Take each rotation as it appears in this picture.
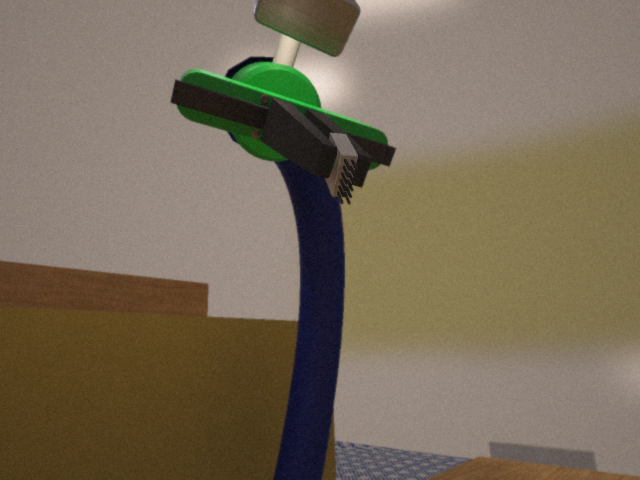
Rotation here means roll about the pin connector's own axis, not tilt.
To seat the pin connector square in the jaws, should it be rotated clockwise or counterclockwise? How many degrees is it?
Clockwise, 12 degrees
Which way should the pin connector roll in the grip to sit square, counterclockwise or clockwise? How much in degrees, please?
Clockwise, 12 degrees
